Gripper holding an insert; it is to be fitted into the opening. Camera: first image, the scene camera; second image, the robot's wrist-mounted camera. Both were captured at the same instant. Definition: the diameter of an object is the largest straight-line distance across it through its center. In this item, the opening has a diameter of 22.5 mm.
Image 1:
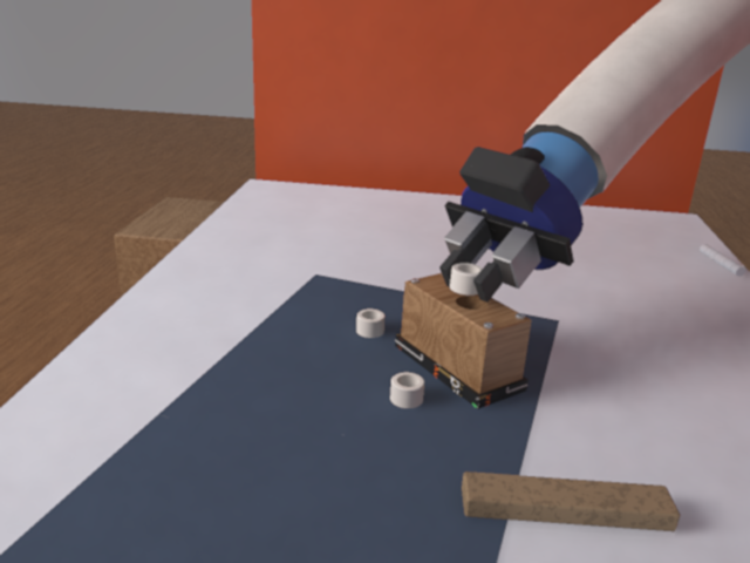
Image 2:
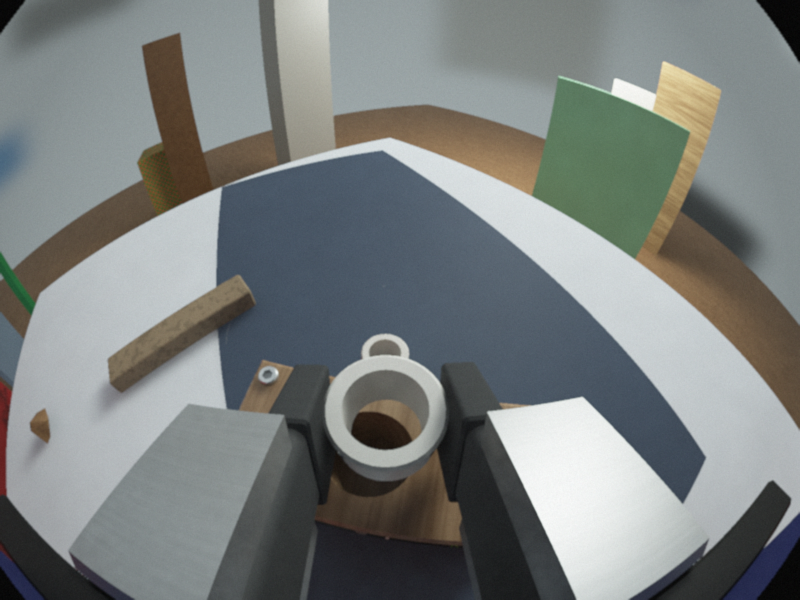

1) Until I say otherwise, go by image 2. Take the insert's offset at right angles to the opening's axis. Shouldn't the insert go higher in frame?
No

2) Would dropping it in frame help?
Yes

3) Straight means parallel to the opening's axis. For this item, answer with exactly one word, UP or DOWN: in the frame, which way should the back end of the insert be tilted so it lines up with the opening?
UP

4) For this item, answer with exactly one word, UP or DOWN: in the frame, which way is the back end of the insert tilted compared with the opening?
DOWN

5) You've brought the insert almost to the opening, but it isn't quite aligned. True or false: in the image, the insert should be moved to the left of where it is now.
True
